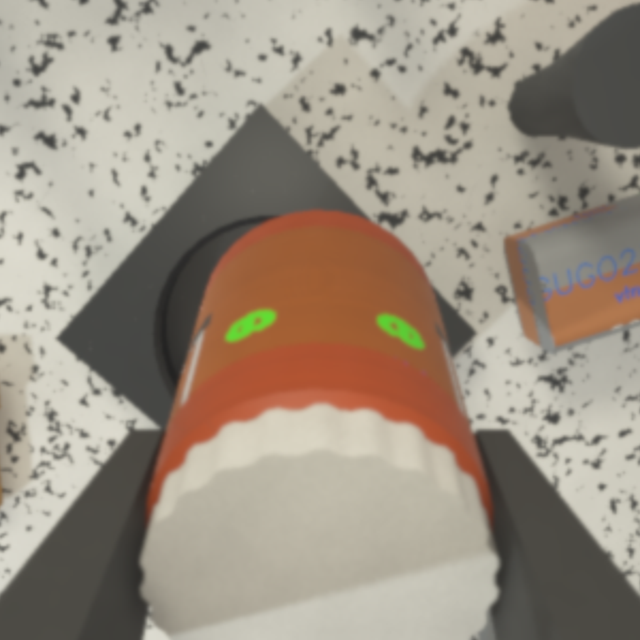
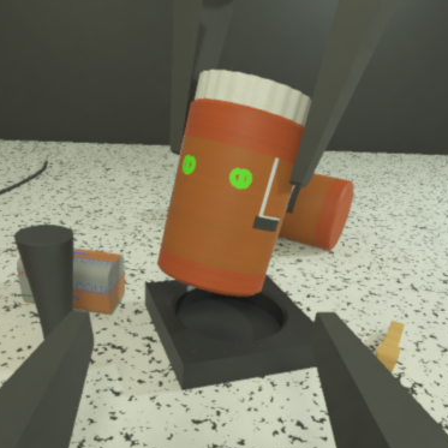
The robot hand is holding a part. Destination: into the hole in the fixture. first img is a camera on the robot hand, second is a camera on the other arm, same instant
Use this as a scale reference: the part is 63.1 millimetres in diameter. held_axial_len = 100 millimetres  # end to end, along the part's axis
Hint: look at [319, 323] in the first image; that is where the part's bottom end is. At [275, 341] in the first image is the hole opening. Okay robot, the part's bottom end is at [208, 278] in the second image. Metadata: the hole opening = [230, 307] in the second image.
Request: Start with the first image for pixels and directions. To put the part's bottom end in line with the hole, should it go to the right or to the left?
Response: left

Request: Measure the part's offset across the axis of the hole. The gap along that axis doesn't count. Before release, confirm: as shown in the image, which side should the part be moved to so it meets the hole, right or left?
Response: Left

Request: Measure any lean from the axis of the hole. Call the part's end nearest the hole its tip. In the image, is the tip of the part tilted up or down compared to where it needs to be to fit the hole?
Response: up

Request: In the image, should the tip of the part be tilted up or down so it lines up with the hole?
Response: down

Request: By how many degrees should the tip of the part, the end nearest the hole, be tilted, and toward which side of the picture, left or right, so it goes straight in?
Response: 3° to the left

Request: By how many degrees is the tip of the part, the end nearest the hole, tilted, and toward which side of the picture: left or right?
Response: 3° to the right

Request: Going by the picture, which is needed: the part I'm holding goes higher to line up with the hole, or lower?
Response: lower

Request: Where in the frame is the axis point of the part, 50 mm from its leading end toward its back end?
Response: [319, 426]

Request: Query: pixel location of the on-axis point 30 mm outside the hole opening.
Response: [274, 364]

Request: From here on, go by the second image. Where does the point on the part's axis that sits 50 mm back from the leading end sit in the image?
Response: [231, 191]

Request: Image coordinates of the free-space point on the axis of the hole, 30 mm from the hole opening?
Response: [235, 263]

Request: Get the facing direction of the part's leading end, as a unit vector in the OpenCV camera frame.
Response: [-0.24, 0.91, 0.35]

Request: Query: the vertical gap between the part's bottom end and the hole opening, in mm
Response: 21 mm

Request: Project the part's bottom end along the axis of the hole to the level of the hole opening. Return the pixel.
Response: [205, 308]

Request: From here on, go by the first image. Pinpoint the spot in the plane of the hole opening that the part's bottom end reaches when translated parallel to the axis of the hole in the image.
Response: [315, 311]
